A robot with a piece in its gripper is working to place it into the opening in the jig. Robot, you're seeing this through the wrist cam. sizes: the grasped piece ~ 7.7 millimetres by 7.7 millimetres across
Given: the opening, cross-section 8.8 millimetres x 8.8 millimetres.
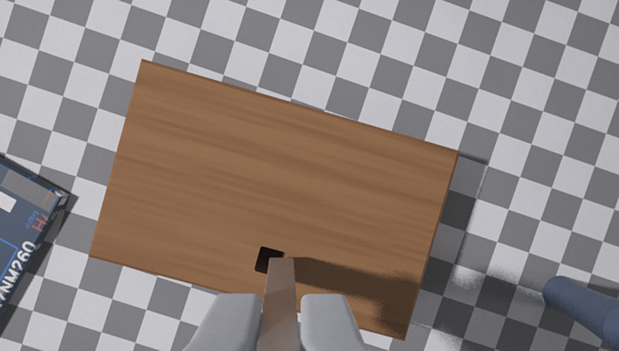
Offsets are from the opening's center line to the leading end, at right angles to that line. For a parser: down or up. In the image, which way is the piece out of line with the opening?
down
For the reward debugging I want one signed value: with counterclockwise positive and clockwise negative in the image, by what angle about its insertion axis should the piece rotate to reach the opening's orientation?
-15°
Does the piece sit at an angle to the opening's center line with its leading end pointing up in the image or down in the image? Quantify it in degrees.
0°
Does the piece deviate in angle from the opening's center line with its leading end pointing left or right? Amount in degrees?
0°
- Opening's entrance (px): (269, 261)
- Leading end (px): (281, 269)
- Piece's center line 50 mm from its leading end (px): (279, 319)
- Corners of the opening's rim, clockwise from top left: (260, 245), (286, 252), (279, 277), (253, 270)
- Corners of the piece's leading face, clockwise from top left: (269, 257), (293, 257), (293, 281), (269, 281)
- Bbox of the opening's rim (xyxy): [253, 245, 286, 277]
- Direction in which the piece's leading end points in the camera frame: [-0.04, -0.05, 1.00]
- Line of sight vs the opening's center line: 12°
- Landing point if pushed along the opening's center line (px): (281, 264)
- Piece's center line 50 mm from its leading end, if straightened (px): (279, 319)
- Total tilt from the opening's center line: 0°
